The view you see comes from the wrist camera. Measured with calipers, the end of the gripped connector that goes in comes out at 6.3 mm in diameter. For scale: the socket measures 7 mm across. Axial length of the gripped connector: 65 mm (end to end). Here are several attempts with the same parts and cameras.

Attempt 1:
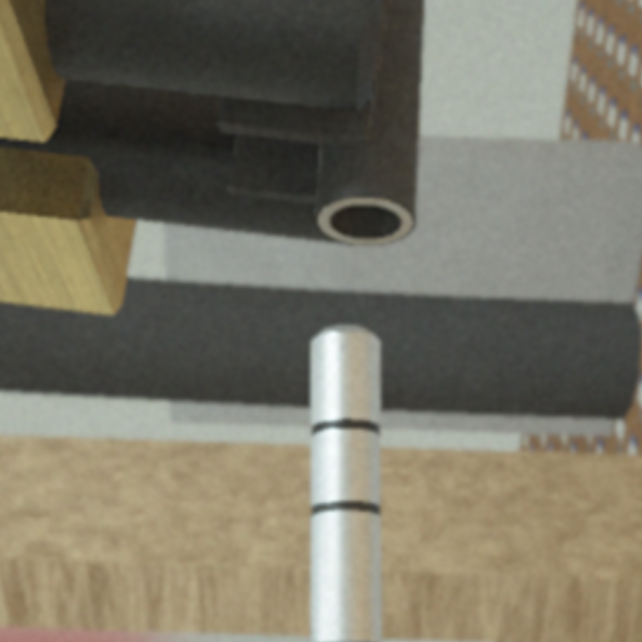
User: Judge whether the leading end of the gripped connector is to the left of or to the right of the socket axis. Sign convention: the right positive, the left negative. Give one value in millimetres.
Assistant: -1.3
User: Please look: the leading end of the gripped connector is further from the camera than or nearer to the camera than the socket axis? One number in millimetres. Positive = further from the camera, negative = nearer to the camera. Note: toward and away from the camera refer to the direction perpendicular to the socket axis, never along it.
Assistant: -0.2
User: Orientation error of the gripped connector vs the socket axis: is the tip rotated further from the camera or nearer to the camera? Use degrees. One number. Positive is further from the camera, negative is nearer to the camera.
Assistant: -5

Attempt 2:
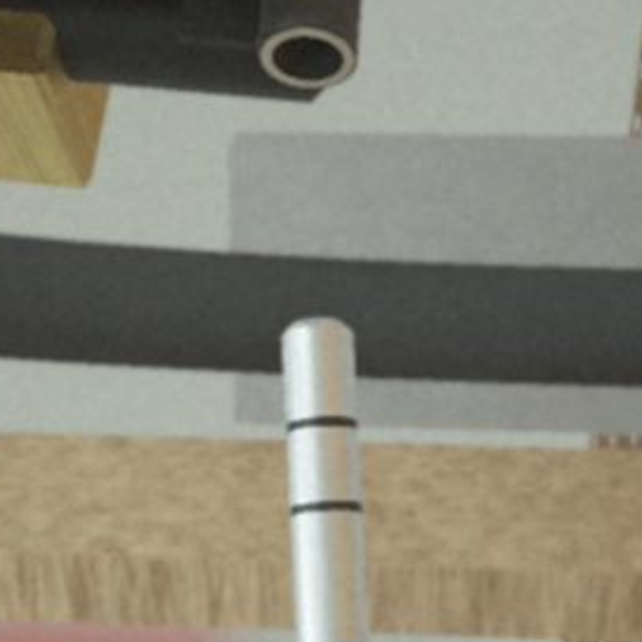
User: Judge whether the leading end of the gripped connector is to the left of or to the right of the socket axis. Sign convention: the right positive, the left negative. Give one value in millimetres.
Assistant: 2.8
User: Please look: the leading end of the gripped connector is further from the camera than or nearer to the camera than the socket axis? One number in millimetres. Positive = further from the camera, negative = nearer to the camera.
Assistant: -0.2
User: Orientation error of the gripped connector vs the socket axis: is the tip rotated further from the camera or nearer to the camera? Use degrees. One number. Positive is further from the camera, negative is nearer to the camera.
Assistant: -8

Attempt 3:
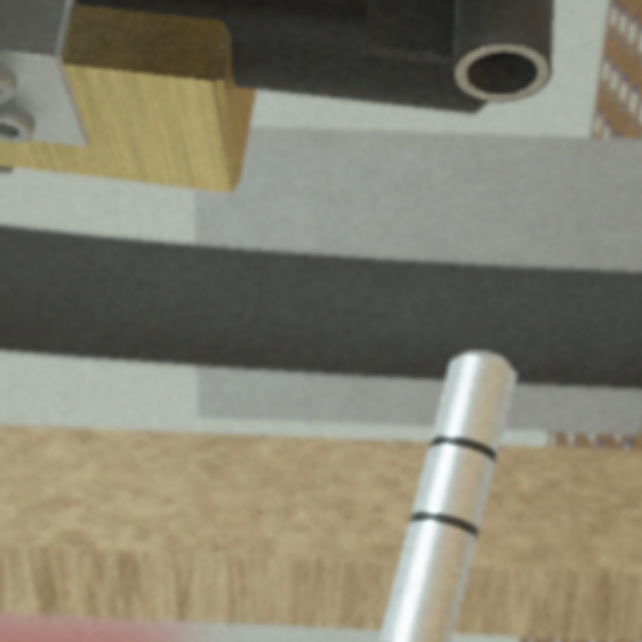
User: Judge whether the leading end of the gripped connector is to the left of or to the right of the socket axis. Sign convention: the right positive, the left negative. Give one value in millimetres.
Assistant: -0.4
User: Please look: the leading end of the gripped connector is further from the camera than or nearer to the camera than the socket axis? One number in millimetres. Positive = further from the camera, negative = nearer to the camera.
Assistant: 3.9

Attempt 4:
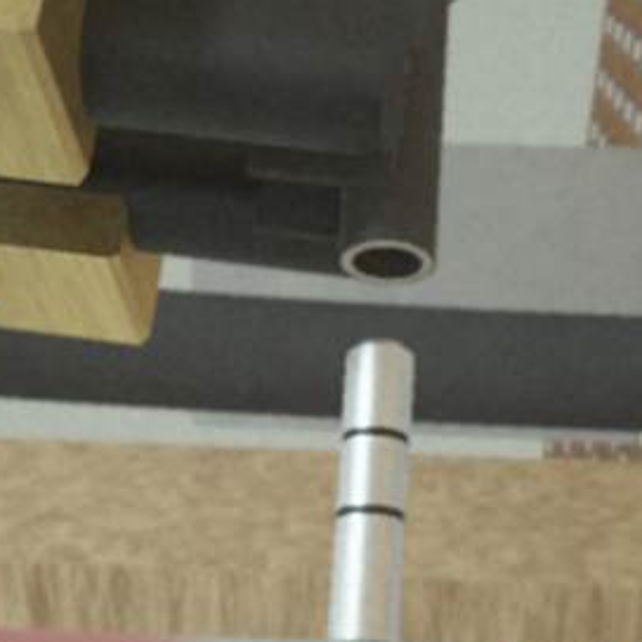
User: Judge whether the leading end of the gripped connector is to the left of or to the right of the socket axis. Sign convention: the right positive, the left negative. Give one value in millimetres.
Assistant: -0.1
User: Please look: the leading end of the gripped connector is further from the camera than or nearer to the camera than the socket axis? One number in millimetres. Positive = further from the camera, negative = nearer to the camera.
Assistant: -0.1
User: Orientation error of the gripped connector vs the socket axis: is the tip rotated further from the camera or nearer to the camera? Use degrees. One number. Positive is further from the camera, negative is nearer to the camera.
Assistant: 0

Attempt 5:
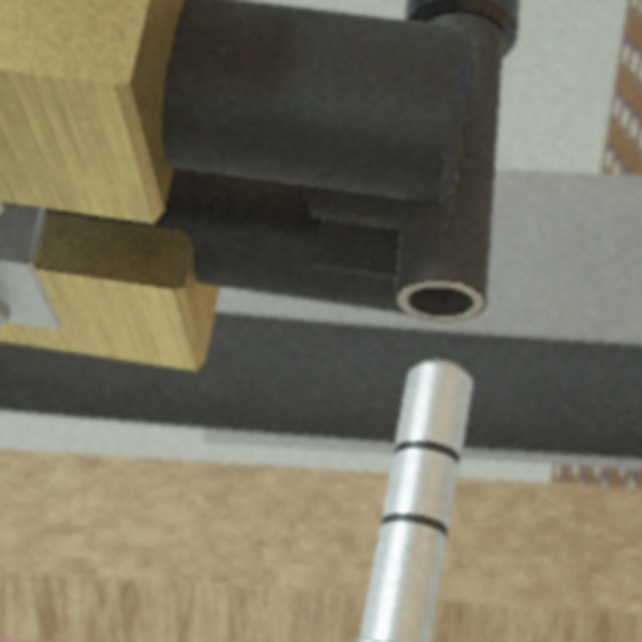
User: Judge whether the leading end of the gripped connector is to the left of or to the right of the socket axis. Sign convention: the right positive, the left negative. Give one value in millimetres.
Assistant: 0.7
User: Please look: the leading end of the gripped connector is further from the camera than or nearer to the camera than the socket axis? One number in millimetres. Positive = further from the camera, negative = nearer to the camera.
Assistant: -4.2
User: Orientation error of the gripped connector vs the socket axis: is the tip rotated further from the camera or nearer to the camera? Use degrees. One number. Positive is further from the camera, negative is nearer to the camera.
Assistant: 4

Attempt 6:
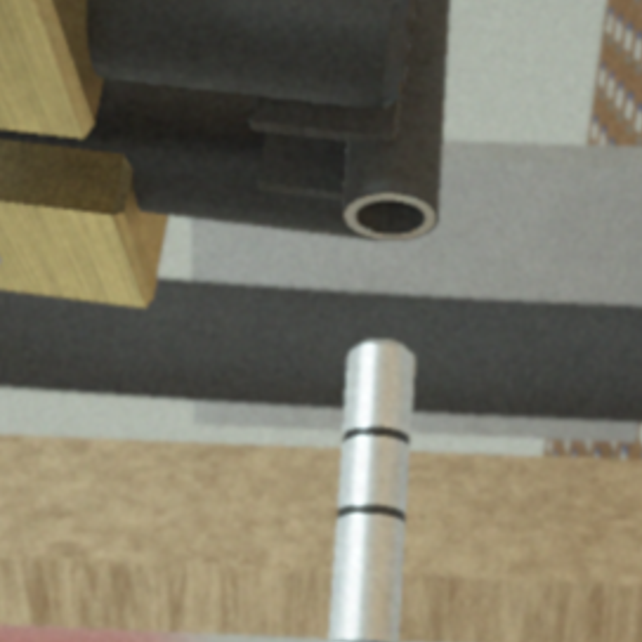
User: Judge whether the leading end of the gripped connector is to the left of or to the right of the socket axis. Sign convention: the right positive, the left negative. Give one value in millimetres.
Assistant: 0.0
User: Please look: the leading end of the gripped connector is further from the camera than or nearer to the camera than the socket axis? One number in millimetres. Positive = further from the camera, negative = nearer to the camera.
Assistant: 0.0
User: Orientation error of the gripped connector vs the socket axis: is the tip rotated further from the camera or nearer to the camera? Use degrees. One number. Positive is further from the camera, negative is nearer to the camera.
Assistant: 0
